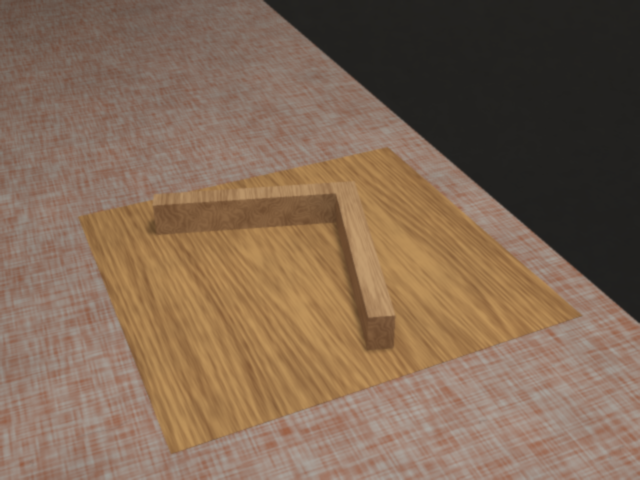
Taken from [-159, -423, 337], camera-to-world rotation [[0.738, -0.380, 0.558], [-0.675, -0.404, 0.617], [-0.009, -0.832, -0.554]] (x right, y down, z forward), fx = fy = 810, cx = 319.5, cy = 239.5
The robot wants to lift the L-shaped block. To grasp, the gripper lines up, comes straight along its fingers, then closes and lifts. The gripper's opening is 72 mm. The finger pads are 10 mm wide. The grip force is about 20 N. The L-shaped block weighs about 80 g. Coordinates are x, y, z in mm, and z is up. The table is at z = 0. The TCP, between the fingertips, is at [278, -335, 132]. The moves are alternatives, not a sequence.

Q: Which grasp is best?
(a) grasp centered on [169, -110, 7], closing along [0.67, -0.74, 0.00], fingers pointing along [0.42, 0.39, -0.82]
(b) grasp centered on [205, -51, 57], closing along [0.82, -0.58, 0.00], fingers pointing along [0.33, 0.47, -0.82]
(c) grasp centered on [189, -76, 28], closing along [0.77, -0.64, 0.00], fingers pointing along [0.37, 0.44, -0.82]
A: (a)
